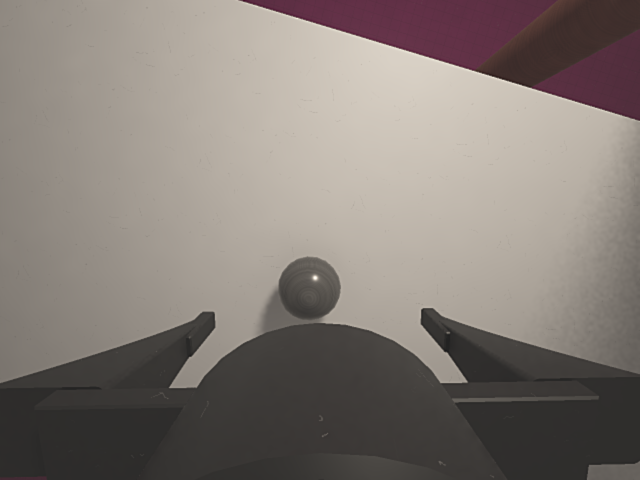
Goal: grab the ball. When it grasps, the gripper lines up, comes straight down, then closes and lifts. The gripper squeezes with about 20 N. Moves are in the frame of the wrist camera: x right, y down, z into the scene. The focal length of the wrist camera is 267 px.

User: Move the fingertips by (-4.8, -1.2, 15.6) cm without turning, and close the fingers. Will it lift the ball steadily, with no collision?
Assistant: No

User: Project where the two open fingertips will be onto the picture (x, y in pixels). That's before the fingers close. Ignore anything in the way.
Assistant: (227, 263) and (319, 262)

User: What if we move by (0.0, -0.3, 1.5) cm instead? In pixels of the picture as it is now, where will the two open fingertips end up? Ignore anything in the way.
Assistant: (227, 305) and (409, 302)

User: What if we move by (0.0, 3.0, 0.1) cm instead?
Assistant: (216, 382) and (420, 378)

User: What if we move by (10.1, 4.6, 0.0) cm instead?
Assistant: (428, 416) and (630, 412)

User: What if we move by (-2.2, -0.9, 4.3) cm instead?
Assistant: (206, 285) and (359, 283)
